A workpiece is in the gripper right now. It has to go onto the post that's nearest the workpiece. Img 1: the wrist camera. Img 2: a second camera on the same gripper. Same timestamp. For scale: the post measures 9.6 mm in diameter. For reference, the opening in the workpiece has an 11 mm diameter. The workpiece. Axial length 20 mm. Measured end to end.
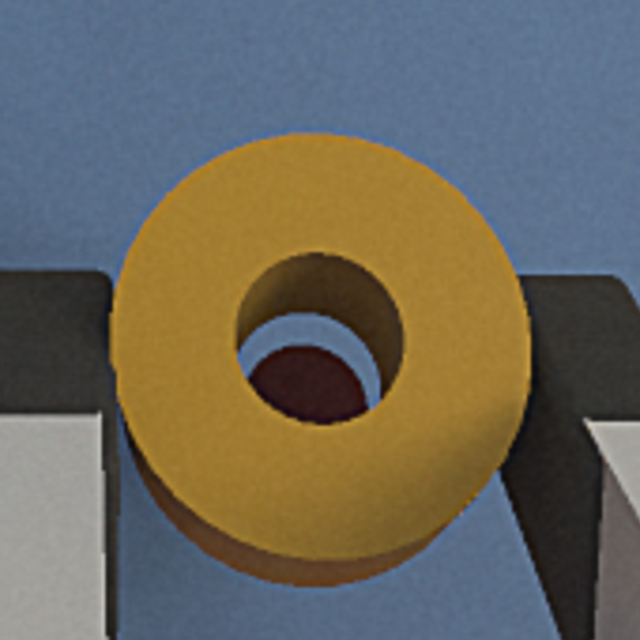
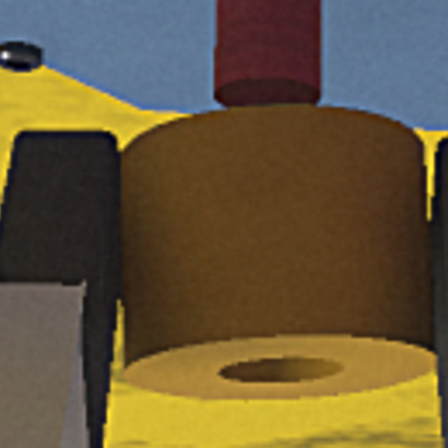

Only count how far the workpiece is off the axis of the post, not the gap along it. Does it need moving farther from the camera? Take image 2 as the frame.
No.
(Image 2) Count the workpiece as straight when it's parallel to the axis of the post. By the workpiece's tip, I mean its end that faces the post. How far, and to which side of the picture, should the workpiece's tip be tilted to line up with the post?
3° to the right
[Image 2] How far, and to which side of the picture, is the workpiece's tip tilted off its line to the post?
3° to the left
